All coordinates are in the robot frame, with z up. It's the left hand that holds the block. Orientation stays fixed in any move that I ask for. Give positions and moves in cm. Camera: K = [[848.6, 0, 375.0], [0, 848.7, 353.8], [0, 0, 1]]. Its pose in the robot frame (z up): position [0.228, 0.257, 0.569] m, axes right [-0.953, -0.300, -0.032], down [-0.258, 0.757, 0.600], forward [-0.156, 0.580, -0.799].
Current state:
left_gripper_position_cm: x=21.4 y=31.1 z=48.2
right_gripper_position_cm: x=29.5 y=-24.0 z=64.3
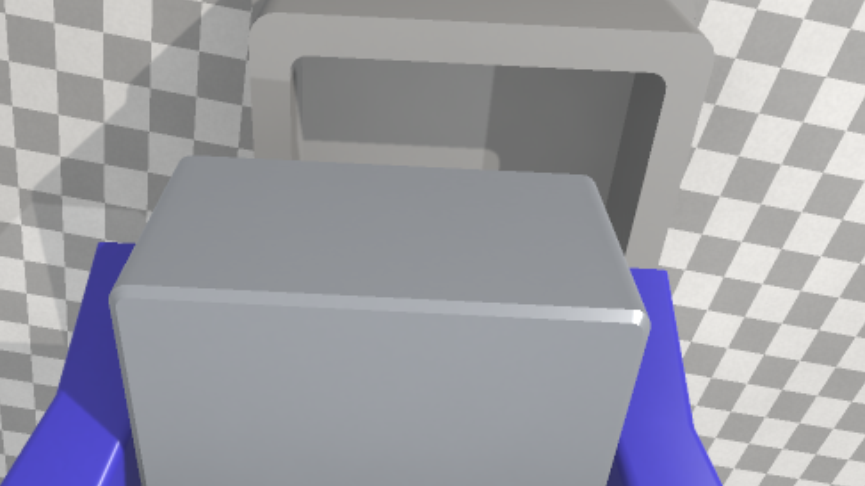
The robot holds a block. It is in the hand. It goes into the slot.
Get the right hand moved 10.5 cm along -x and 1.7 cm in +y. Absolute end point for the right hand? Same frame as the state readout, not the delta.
x=19.0 y=-22.3 z=64.3
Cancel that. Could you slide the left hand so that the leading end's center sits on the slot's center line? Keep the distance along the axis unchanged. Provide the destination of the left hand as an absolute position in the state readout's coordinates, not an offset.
x=20.4 y=30.3 z=48.2
